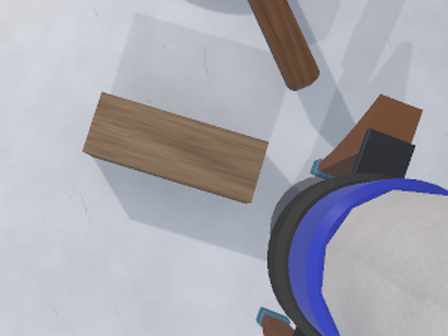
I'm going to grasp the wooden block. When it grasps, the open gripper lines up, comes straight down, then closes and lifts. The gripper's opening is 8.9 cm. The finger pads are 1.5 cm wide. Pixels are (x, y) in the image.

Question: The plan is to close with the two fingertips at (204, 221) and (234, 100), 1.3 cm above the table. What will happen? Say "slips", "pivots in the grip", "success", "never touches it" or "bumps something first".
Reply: success
